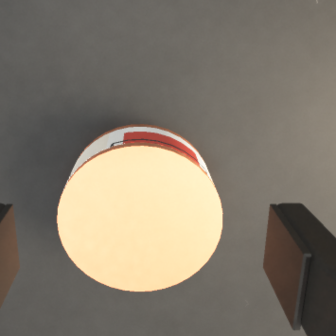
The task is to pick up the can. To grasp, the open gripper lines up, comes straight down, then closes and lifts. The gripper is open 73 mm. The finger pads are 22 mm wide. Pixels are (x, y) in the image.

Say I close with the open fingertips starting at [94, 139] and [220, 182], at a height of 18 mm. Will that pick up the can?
No
